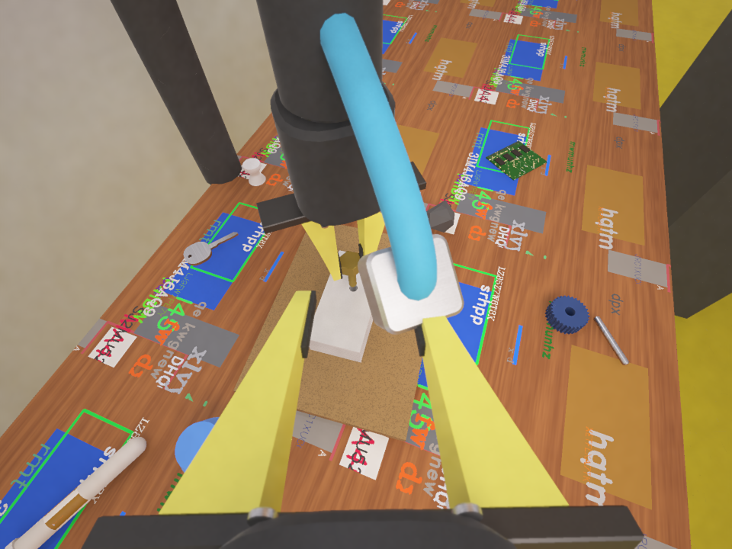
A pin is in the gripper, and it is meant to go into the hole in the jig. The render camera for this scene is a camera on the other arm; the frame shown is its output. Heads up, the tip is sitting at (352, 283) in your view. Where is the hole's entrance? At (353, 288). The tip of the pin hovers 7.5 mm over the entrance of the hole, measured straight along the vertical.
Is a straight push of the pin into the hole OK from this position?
Yes. It's lined up and straight, so guide it straight in.
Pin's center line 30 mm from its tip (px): (350, 264)
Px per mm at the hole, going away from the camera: 1.0
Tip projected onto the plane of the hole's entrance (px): (353, 287)
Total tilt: 0°
